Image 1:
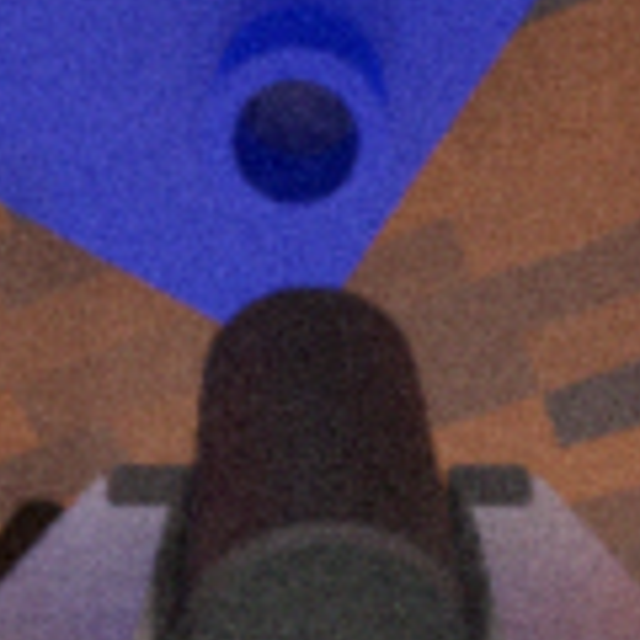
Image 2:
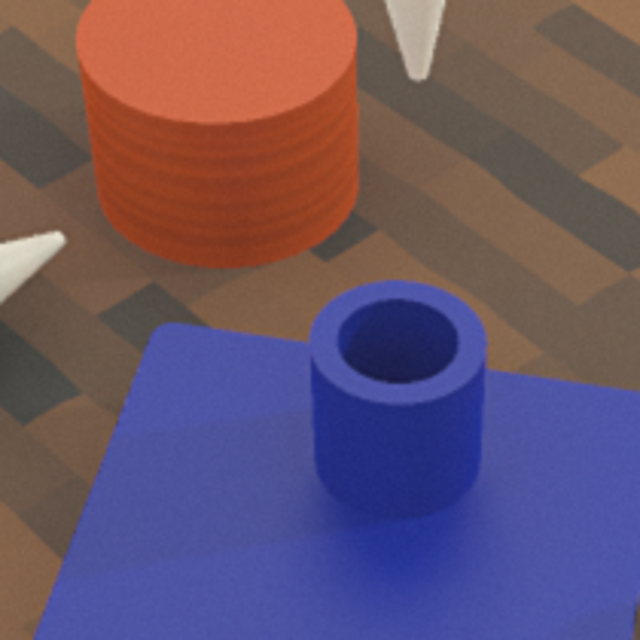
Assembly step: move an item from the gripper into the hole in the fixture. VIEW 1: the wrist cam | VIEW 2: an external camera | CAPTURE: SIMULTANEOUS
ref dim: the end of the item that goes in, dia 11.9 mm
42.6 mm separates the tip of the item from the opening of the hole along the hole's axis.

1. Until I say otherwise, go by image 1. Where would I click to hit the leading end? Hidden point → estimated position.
(304, 299)
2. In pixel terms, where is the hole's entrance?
(295, 143)
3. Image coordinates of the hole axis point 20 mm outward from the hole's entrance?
(290, 196)
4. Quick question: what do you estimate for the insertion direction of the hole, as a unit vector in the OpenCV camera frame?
[0.02, -0.53, 0.85]
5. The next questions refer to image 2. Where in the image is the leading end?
(418, 74)
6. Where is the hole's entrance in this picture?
(398, 340)
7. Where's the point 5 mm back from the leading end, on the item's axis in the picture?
(416, 40)
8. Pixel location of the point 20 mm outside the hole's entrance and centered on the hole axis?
(398, 230)
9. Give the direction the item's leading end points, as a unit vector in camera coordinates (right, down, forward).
[-0.01, 0.62, 0.78]
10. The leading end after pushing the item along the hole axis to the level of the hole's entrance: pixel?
(414, 325)
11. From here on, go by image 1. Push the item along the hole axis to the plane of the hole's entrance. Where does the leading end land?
(312, 167)
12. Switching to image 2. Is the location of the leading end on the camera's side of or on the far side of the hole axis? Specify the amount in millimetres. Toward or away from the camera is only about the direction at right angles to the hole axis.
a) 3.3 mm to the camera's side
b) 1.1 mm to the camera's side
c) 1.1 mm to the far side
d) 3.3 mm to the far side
d
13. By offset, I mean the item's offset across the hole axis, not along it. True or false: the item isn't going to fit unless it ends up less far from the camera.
True
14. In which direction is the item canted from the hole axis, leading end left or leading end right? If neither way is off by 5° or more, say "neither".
neither
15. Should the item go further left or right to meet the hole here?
left
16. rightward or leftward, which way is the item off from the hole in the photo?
rightward
